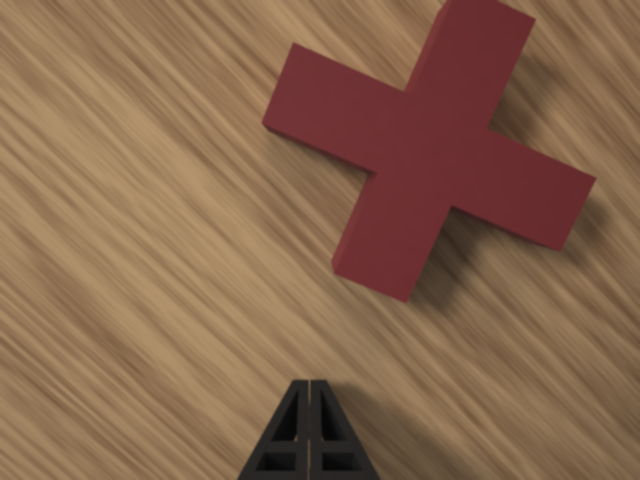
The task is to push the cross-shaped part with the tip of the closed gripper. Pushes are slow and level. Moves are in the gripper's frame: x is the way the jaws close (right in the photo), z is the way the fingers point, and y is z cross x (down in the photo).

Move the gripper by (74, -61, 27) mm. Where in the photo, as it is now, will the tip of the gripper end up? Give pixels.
(595, 160)

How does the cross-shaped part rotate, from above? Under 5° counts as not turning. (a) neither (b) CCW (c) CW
b
